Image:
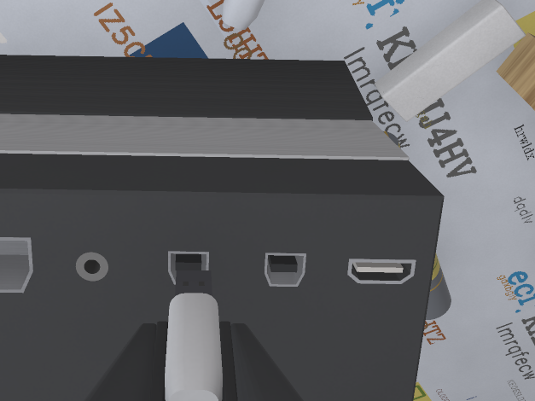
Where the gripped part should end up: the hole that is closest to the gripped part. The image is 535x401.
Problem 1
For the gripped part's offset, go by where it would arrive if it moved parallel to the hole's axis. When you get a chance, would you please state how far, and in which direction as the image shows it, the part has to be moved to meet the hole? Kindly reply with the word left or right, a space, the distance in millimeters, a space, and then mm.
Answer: left 1.3 mm
